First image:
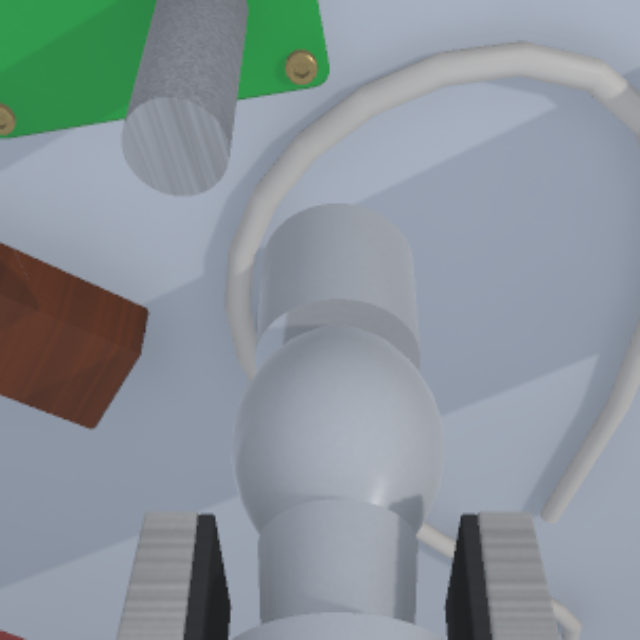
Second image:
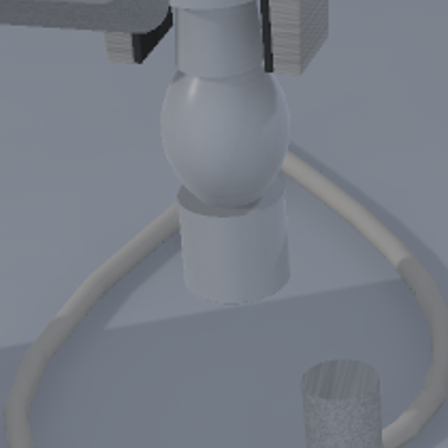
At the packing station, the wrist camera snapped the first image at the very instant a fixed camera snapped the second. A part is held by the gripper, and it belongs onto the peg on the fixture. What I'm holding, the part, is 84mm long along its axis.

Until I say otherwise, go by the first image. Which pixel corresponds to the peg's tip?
[175, 149]
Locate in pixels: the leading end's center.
[337, 267]
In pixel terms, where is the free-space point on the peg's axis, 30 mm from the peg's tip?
[153, 266]
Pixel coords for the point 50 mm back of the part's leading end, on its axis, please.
[337, 520]
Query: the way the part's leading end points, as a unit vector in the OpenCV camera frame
[0.00, -0.79, 0.61]
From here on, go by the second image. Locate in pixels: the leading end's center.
[237, 278]
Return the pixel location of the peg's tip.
[340, 379]
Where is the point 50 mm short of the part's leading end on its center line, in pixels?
[221, 76]
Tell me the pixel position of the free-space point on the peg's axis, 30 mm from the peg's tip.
[333, 262]
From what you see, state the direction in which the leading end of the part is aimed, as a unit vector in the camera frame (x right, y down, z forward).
[0.10, 0.84, 0.54]
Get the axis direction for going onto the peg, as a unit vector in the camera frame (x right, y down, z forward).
[0.10, 0.84, 0.54]
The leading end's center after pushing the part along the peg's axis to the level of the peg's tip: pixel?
[243, 345]
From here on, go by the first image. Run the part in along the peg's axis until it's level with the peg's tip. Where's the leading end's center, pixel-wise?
[337, 202]
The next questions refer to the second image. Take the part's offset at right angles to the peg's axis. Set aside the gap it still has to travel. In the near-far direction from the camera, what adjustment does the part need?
Move it nearer the camera.
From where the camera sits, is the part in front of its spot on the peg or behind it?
behind
